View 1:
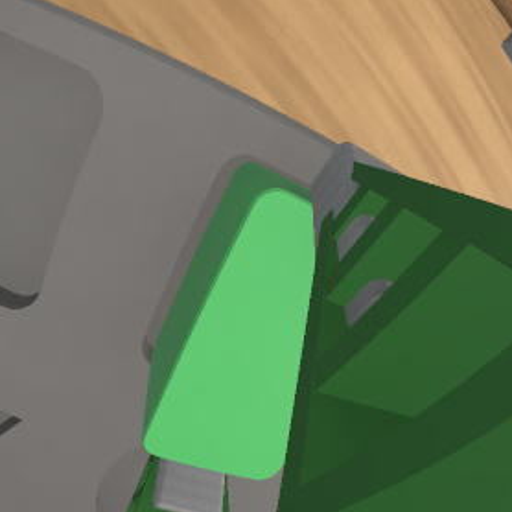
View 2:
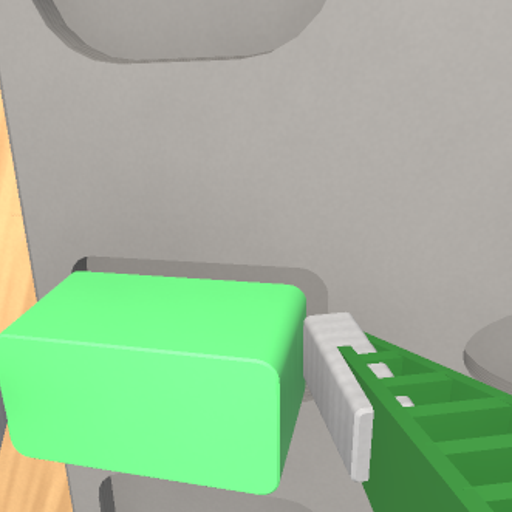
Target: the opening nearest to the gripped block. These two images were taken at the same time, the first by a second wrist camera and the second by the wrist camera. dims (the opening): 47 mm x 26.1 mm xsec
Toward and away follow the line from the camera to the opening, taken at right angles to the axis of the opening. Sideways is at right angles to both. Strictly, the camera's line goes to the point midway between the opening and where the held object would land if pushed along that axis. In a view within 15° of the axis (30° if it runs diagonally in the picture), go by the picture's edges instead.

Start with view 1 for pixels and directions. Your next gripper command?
It's lined up and straight, so push it straight in.
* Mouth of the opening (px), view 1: (239, 287)
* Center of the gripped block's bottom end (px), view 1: (244, 288)
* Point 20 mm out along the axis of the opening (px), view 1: (252, 341)
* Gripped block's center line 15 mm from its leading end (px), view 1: (255, 328)
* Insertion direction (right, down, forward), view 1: [-0.25, -0.28, 0.93]
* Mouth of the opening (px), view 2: (194, 329)
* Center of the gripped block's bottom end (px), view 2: (183, 334)
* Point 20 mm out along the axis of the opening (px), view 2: (157, 387)
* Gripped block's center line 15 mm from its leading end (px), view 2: (154, 378)
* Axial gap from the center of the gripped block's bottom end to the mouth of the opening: 2.8 mm
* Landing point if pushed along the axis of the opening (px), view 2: (188, 327)
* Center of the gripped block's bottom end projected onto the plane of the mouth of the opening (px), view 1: (242, 283)
